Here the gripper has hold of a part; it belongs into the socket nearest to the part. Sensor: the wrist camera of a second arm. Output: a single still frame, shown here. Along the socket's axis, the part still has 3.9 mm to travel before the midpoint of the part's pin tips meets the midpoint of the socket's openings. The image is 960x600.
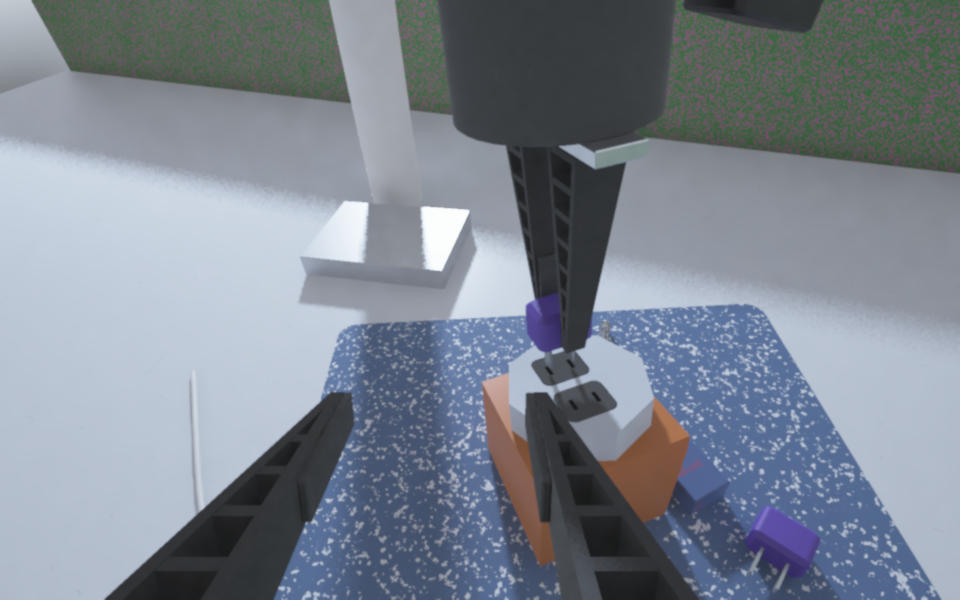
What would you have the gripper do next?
It's lined up and straight, so slide it straight in.

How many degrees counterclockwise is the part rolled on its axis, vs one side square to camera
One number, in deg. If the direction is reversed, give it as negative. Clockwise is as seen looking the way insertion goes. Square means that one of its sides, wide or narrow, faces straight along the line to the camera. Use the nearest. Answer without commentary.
26

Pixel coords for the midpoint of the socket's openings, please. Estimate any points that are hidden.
(559, 367)

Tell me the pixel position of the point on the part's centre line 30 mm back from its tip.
(558, 316)

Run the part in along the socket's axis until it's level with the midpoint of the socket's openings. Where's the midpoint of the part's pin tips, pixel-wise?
(559, 367)

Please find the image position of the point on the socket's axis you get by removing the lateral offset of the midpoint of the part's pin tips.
(559, 361)
